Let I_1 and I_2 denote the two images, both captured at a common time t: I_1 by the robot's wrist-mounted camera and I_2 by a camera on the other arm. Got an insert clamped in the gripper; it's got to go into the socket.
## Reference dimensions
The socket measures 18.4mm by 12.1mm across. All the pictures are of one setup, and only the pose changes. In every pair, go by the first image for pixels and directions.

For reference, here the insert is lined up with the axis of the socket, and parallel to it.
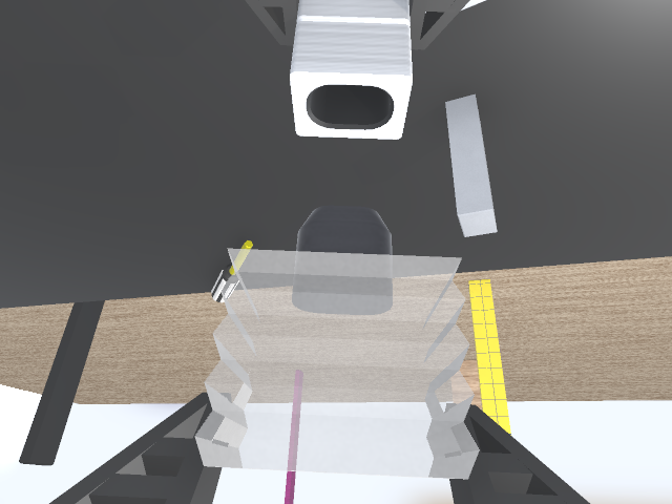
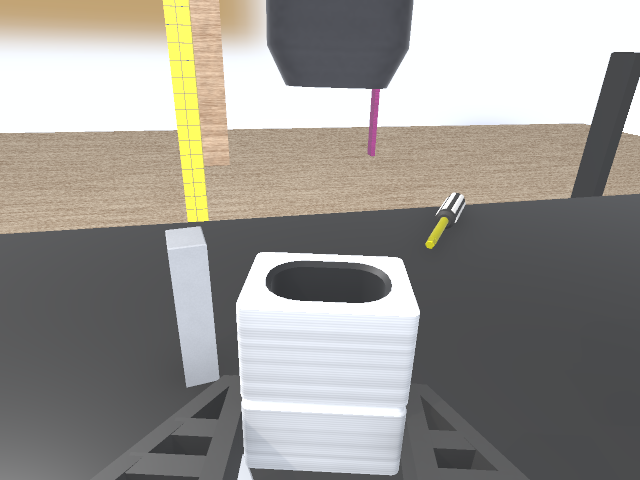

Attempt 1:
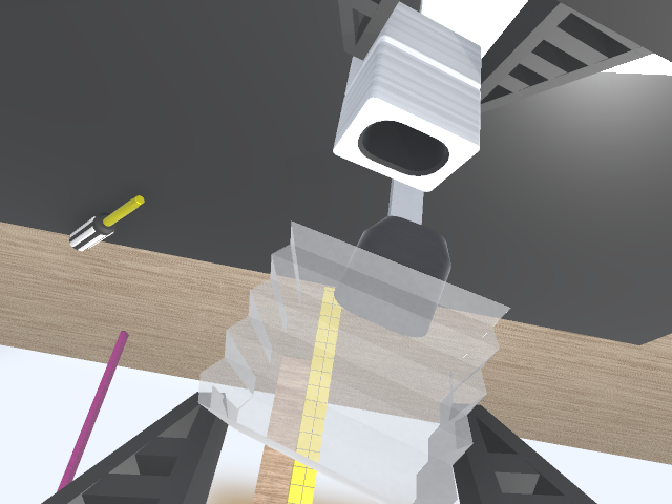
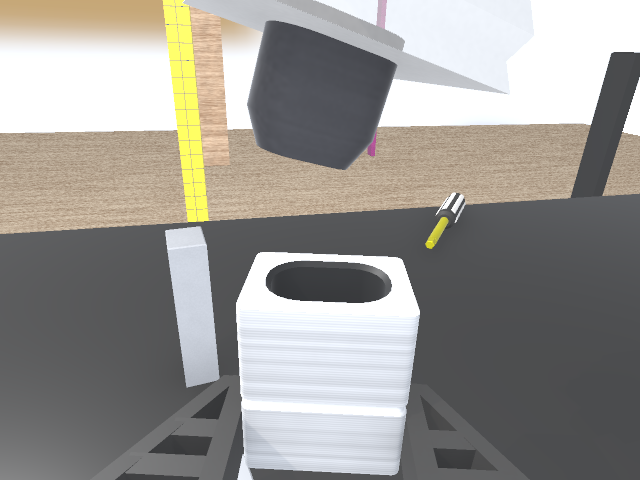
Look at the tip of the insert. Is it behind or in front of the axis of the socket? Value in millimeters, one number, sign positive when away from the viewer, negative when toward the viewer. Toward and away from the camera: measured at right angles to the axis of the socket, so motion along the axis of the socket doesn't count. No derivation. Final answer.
+2
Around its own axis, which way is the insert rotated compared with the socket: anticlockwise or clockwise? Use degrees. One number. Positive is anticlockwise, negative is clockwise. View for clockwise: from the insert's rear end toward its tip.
+23
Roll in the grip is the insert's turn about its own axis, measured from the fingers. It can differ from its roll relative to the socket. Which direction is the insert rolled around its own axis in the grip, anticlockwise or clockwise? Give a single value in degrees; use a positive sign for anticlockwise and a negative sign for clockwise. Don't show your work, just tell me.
0
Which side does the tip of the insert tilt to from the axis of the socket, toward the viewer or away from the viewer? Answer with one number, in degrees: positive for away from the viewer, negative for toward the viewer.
+3
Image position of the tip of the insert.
(412, 235)
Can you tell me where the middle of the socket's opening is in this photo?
(403, 150)
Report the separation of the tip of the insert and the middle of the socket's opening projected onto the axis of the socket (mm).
20

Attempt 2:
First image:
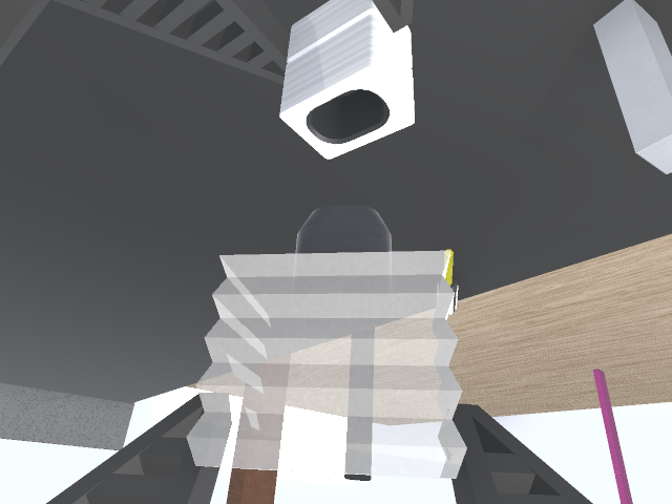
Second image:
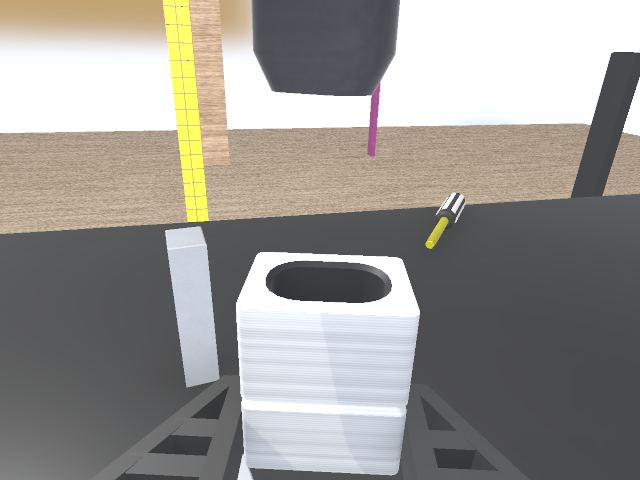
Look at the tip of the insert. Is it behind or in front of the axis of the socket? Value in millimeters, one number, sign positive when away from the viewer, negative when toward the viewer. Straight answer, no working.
-3
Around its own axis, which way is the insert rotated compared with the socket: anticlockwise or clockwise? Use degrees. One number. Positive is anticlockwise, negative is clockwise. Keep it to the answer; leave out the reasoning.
-28
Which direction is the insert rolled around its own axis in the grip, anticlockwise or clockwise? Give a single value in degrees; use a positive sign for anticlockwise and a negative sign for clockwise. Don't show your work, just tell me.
+8
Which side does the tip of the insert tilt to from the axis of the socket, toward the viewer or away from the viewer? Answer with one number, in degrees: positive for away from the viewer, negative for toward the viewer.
0
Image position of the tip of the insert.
(345, 217)
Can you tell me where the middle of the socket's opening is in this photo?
(347, 118)
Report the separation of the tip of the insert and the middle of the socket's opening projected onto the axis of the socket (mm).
28

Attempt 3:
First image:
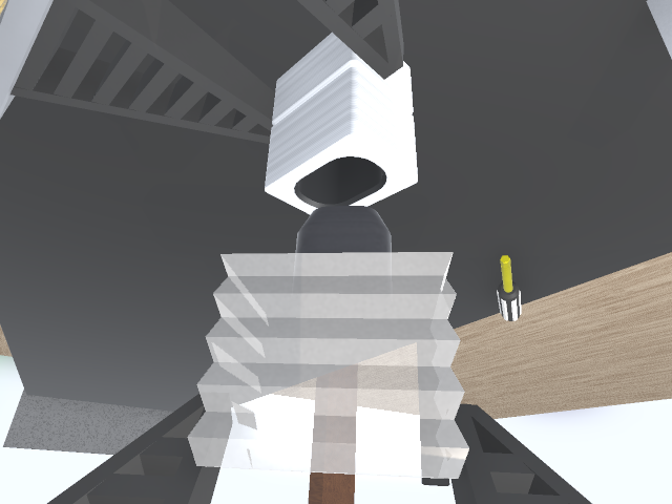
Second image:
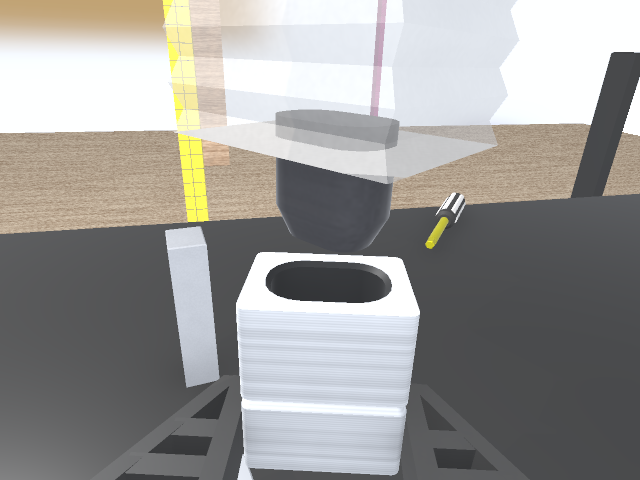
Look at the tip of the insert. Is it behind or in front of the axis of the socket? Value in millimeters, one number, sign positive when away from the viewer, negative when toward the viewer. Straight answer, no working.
+1
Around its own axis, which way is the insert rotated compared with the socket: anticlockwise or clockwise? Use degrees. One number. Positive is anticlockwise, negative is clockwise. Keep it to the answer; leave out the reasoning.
-39
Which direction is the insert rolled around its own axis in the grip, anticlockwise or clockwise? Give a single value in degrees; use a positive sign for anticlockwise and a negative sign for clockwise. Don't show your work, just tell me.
+6
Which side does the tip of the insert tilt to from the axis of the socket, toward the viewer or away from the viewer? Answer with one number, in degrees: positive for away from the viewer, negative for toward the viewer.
+1
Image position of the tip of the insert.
(345, 217)
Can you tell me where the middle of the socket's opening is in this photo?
(339, 185)
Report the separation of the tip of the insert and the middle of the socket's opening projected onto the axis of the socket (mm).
7
